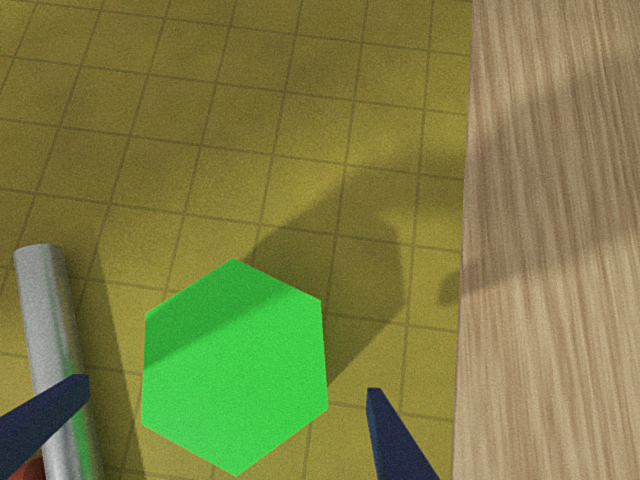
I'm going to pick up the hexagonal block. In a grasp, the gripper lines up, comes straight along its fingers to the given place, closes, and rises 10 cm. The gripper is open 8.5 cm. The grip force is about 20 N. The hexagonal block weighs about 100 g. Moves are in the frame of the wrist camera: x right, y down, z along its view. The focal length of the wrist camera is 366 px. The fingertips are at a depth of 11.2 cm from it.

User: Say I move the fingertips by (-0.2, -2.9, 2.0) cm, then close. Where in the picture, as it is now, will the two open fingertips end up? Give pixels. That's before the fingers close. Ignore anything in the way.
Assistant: (120, 284) and (354, 294)

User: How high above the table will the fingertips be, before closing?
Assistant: 2.9 cm

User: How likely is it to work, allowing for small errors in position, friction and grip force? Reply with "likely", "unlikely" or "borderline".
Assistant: borderline
